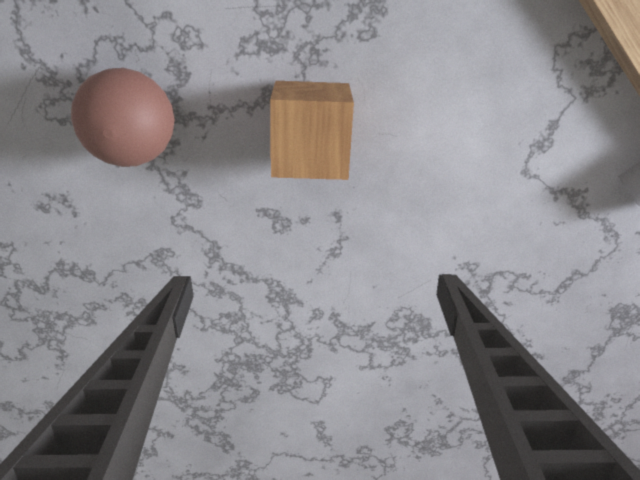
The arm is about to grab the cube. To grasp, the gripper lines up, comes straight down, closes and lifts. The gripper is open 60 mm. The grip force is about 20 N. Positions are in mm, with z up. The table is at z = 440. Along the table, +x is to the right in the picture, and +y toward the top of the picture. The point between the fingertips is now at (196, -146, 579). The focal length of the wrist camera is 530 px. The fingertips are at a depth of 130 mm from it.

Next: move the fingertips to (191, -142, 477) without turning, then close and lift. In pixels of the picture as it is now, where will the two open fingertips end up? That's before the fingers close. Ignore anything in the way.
(227, 137) and (374, 136)

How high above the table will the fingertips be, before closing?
37 mm

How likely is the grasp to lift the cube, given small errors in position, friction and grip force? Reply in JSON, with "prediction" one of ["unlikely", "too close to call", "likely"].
{"prediction": "unlikely"}

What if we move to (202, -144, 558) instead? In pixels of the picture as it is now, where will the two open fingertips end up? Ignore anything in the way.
(227, 236) and (444, 235)

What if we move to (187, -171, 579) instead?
(170, 364) and (393, 362)

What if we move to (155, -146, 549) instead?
(69, 229) and (274, 228)

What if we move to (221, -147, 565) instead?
(295, 259) and (519, 258)

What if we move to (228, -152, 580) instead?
(322, 309) and (562, 307)

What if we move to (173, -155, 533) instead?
(150, 230) and (334, 229)

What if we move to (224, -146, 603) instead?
(305, 353) and (597, 351)
